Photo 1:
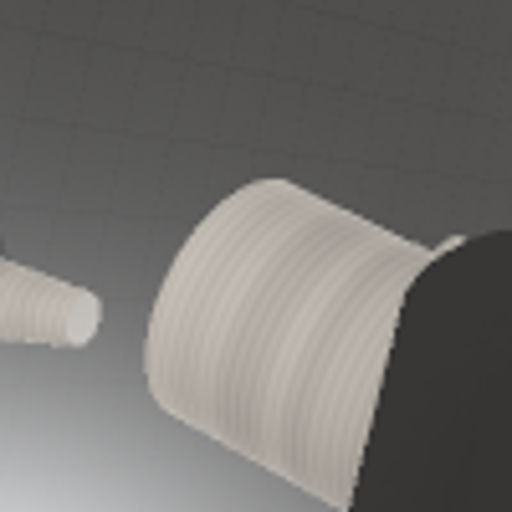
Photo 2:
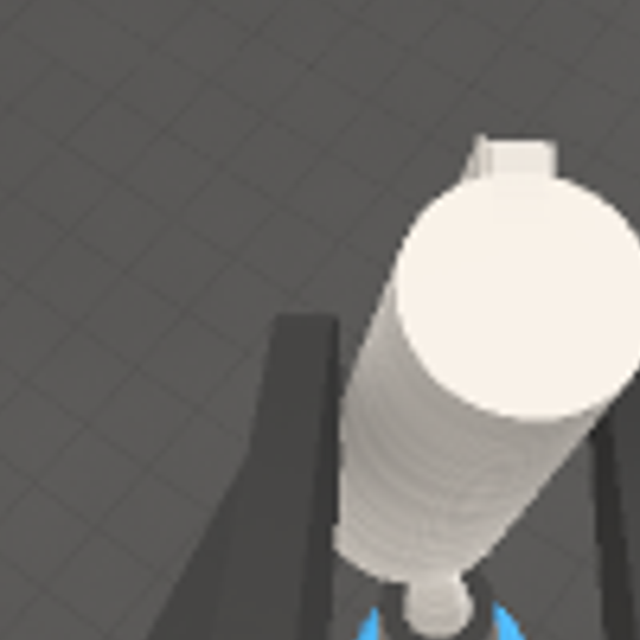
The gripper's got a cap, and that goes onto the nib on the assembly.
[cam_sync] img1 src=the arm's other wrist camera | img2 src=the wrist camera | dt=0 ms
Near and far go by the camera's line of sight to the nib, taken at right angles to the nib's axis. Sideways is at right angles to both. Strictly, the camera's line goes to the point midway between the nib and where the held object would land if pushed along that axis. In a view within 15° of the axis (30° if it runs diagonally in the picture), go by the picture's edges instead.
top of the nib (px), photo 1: [83, 319]
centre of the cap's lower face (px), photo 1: [227, 294]
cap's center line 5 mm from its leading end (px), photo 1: [310, 337]
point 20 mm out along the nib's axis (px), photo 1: [448, 406]
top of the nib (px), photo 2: [435, 567]
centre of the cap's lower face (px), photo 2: [411, 491]
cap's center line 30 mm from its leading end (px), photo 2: [508, 326]
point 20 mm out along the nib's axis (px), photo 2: [430, 440]
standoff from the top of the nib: 7 mm
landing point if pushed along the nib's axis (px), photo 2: [414, 533]
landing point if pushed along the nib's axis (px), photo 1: [108, 267]
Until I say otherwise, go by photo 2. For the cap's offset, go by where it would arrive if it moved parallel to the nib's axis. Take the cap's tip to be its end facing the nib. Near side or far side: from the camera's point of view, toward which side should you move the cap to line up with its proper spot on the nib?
Near side
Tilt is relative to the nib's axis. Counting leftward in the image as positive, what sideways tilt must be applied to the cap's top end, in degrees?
9°
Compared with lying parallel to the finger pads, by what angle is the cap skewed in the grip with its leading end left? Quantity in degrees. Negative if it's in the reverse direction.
10
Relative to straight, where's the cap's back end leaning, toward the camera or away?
It's leaning toward the camera.
